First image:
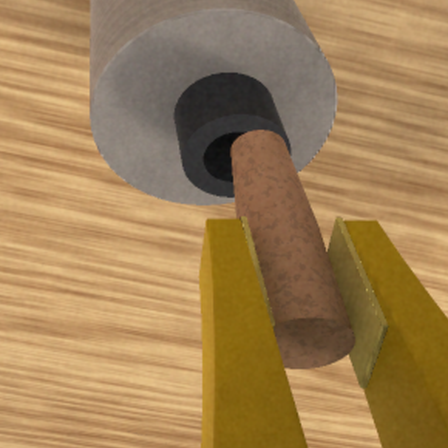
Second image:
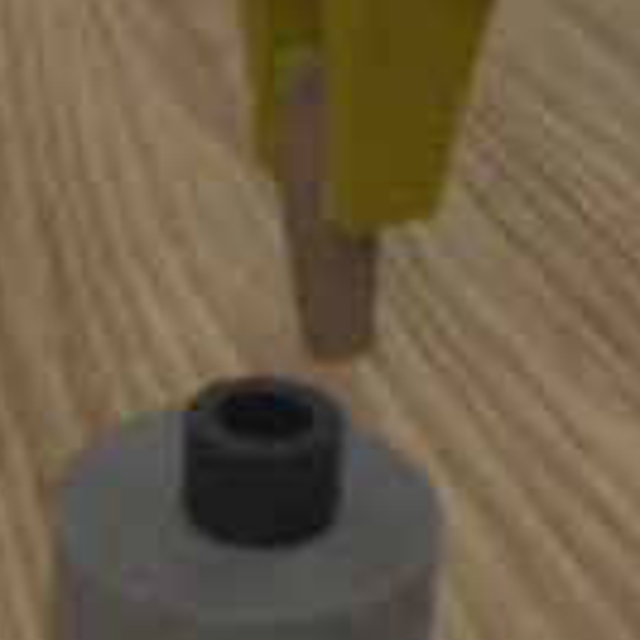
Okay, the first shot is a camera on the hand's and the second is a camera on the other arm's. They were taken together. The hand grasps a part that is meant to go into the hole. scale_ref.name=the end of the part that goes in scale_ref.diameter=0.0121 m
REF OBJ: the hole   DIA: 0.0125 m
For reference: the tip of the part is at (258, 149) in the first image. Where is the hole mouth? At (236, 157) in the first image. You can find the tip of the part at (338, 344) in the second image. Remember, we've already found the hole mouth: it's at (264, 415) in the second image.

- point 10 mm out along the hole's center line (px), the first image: (246, 195)
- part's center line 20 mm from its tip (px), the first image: (281, 248)
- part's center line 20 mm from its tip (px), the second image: (330, 205)
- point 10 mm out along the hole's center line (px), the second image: (268, 346)
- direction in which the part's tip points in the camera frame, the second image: [0.08, 0.92, 0.38]
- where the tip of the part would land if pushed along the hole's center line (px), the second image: (334, 404)
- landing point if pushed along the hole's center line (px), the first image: (247, 117)
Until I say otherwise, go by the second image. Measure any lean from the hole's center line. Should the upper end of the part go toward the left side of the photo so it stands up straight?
No
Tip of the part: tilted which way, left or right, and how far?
6° to the right
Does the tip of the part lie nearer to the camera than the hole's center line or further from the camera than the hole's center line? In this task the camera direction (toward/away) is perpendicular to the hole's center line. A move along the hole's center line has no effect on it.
further
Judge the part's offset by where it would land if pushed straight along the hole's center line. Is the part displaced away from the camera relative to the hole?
Yes
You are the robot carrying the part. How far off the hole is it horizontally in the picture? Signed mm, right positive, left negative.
+9 mm
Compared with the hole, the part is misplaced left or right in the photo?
Right
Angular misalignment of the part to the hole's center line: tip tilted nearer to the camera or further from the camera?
further
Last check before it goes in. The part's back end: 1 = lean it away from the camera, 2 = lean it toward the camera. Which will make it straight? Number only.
1
